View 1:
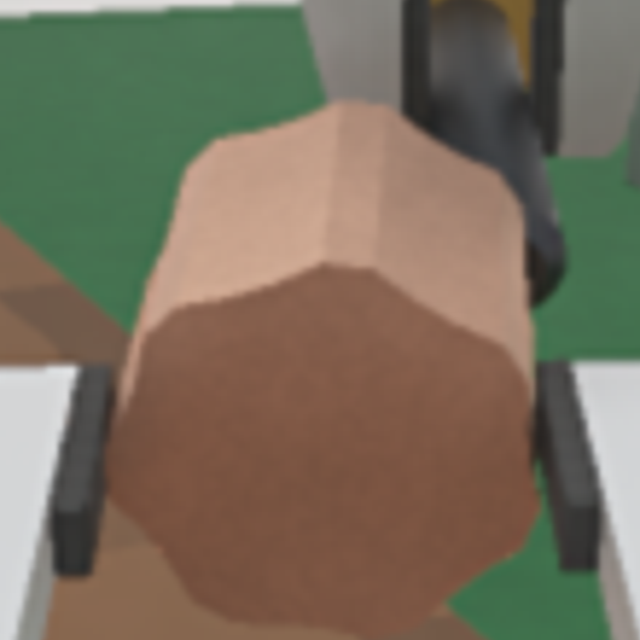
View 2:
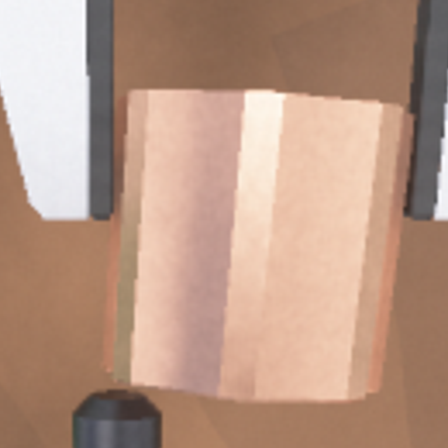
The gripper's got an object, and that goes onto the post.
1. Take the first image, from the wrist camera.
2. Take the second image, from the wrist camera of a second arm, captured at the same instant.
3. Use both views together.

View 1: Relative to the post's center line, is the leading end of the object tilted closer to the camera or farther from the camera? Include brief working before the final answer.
If it were straight, the object would be seen about 25° from end-on
It's seen about 27° from end-on
Its back end leans 27 - 25 = 2° farther from the camera, so its leading end points closer to the camera
So: Closer

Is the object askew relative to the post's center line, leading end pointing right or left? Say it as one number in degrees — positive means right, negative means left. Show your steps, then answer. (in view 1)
Leading end at [343, 279]
20 mm back along its center line: [325, 445]
If it were straight, that would be at [347, 431]
The difference has a component of 23.9 px left
At about 18.09 px/mm, that's 23.9 / 18.09 = 1.3 mm
Its back end leans asin(1.3 / 20) = 4° that way, so its leading end points right
So: 4
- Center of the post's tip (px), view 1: [509, 270]
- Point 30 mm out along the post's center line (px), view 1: [555, 511]
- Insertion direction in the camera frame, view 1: [-0.01, -0.49, 0.87]
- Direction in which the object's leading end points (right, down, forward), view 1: [0.05, -0.53, 0.85]
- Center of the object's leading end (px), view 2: [239, 382]
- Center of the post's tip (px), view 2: [117, 394]
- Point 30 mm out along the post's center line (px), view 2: [117, 2]
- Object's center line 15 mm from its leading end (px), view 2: [256, 196]
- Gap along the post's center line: 1.0 mm
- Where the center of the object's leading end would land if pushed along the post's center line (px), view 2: [238, 394]
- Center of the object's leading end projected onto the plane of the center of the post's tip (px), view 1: [343, 273]

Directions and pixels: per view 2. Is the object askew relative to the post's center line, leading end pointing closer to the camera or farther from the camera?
Closer
